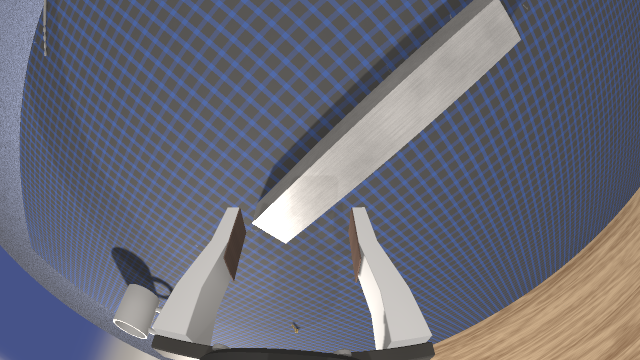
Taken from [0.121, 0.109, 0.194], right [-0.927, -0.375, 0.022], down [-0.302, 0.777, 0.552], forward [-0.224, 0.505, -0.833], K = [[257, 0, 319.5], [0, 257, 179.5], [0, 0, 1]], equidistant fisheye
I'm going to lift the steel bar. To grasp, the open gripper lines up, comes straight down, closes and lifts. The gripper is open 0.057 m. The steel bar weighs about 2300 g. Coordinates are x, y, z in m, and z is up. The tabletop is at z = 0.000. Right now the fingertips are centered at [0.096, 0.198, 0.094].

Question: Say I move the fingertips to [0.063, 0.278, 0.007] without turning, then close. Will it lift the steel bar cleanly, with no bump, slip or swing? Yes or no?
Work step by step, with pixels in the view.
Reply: Open fingertips: [278, 226] and [334, 225]
Their height above the table: 0.007 m
Way in: a finger hits the steel bar at [275, 237].
Answer: No
